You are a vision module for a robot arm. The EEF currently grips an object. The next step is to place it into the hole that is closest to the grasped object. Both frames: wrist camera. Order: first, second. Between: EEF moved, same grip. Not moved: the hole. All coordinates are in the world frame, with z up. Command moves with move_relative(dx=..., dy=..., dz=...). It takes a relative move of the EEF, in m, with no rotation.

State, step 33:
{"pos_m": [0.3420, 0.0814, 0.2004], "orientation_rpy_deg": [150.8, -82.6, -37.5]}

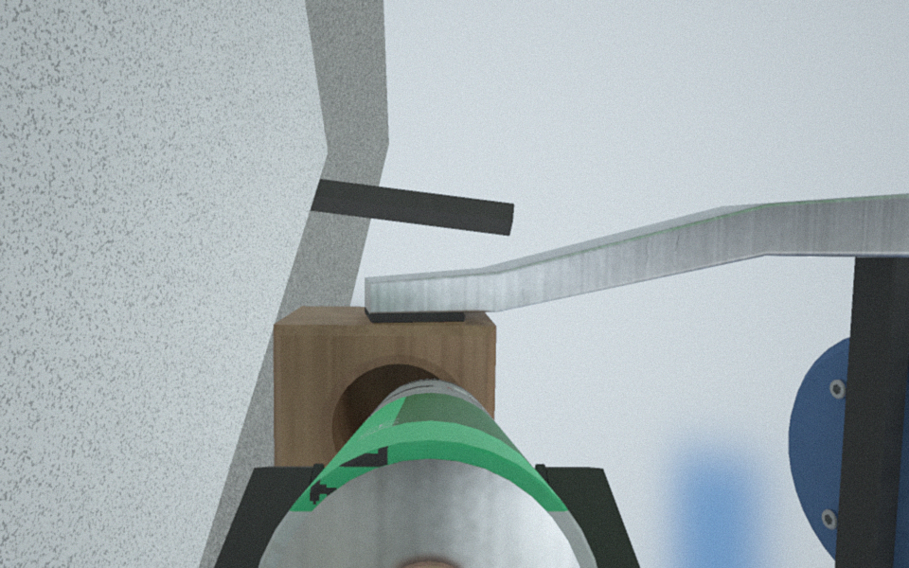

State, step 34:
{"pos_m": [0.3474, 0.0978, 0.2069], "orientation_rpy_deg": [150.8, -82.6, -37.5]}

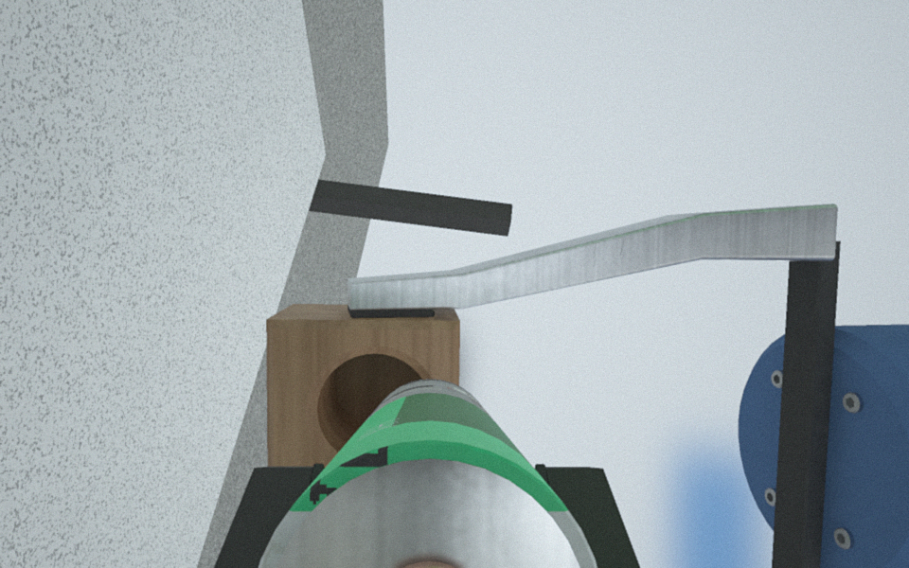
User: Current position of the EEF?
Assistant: [0.3474, 0.0978, 0.2069]

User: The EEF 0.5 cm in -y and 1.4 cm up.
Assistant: move_relative(dx=0.0000, dy=-0.0050, dz=0.0140)

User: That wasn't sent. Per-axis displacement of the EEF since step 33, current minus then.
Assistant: [0.0054, 0.0164, 0.0065]

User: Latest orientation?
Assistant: [150.8, -82.6, -37.5]
